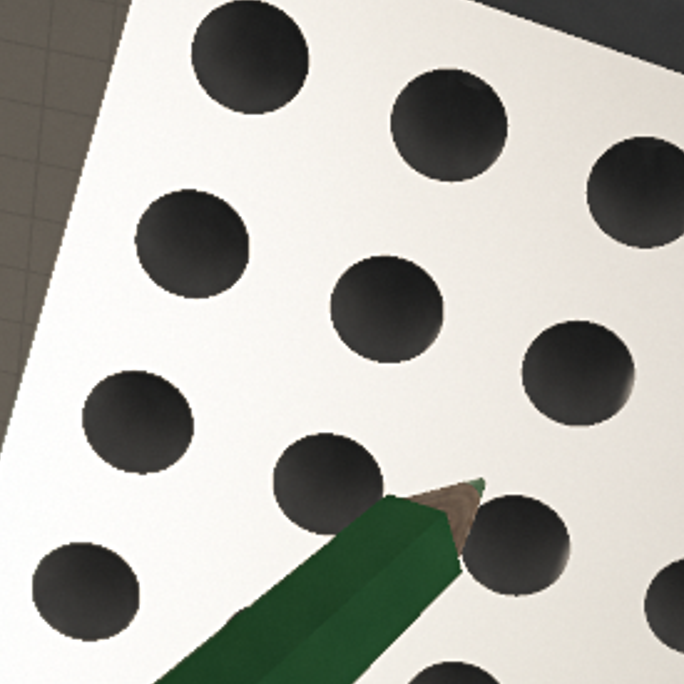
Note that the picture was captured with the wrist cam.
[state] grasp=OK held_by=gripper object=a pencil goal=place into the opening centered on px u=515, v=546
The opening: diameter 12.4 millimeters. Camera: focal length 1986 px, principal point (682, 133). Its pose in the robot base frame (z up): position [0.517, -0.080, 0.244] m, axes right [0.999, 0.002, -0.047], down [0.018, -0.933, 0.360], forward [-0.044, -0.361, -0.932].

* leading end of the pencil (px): (481, 483)
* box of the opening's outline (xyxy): [459, 494, 570, 596]
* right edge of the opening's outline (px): (569, 557)
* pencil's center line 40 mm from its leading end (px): (305, 643)
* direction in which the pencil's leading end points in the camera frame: [0.21, -0.11, 0.97]
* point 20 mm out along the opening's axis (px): (497, 636)
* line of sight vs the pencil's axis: 24 degrees
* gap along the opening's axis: 38 mm
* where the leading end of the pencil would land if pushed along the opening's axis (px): (519, 330)
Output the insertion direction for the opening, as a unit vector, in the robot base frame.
[-0.04, -0.11, -0.99]
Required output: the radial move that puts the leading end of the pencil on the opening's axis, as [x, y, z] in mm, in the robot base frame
[-0.8, -25.3, 2.8]
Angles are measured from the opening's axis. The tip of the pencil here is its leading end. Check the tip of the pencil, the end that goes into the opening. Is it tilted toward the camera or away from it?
Away from it
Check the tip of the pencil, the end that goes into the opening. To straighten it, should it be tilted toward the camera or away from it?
Toward the camera
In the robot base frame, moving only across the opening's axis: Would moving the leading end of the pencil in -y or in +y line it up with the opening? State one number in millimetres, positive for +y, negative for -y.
-25
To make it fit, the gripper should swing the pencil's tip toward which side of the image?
Left
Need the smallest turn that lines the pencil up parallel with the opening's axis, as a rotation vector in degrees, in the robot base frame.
[9, 11, -2]
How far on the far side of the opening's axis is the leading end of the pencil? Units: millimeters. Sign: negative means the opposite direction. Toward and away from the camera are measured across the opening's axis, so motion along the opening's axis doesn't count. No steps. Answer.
-25
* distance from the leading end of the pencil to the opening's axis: 25 mm
